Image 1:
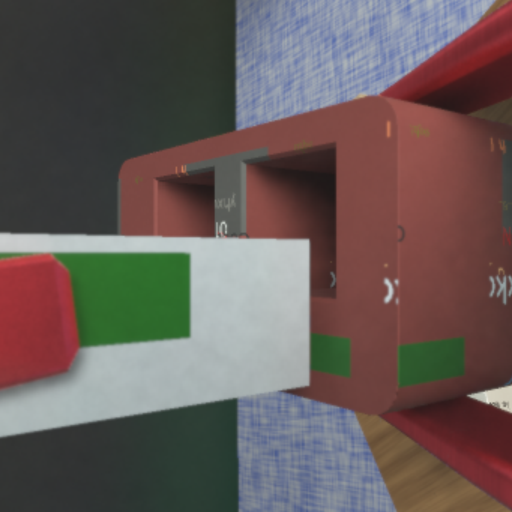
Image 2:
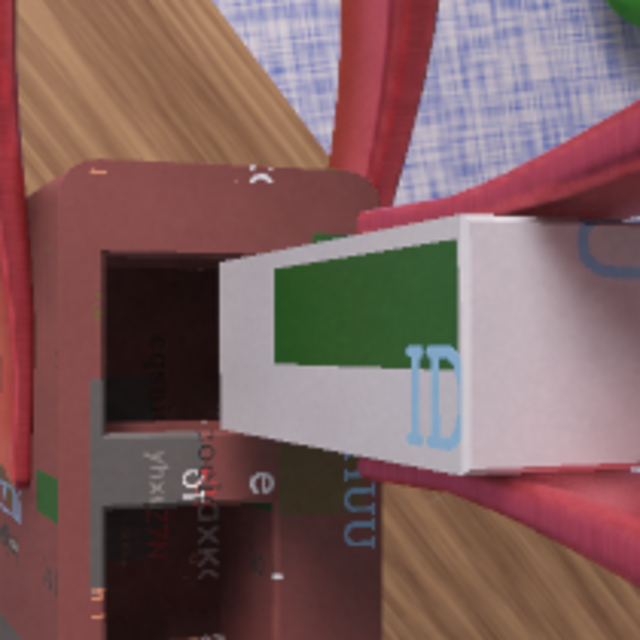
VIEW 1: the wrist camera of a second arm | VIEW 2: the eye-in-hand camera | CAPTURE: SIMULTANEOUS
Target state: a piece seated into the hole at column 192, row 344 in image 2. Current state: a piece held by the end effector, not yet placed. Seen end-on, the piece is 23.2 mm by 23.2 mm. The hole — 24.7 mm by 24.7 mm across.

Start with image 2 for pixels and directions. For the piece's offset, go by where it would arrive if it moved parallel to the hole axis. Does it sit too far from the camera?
Yes.

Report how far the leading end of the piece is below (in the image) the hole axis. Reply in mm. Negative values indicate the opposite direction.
+0.2
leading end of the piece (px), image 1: (267,307)
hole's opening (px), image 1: (284,225)
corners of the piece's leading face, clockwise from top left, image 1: (230,245), (309,243), (309,380), (230,362)
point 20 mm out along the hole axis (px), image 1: (187,222)
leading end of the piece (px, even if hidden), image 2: (296,345)
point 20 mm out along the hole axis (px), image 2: (236,344)
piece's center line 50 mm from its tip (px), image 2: (464,344)
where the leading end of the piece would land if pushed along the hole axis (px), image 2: (286,345)
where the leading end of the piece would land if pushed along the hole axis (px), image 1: (283,306)
